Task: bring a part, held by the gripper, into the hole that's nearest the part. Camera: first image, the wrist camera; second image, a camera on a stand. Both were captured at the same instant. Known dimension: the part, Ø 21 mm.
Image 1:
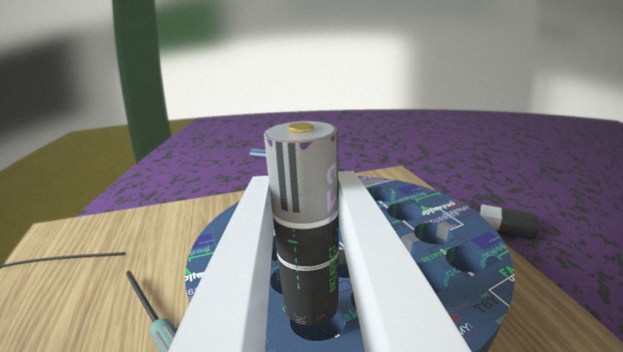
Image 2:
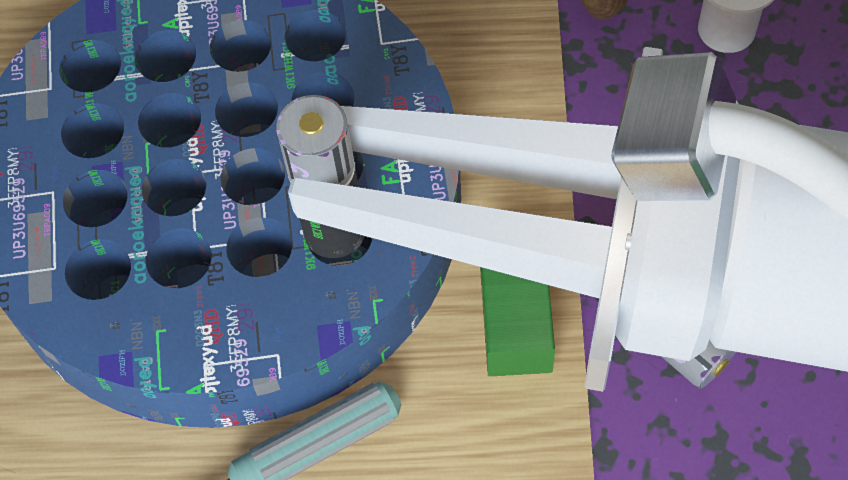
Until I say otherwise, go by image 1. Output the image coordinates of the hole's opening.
(317,319)
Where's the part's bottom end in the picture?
(311,305)
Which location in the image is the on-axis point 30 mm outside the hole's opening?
(314,263)
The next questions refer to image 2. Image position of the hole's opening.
(339,235)
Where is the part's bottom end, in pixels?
(334,230)
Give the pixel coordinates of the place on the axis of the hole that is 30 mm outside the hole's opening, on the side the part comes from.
(330,194)
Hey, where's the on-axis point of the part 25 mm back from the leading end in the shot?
(327,195)
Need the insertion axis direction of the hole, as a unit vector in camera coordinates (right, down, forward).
[0.04, 0.44, 0.90]
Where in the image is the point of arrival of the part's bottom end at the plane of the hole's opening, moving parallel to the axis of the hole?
(336,241)
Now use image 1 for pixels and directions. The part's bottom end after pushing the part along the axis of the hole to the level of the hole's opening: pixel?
(312,319)
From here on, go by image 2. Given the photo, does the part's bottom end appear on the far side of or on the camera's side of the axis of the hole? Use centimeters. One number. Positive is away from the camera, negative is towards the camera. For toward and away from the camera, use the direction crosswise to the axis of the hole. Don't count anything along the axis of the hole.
-0.2
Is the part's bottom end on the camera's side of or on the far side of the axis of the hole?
camera's side
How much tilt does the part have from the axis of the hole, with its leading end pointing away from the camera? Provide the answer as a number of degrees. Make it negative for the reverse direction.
0
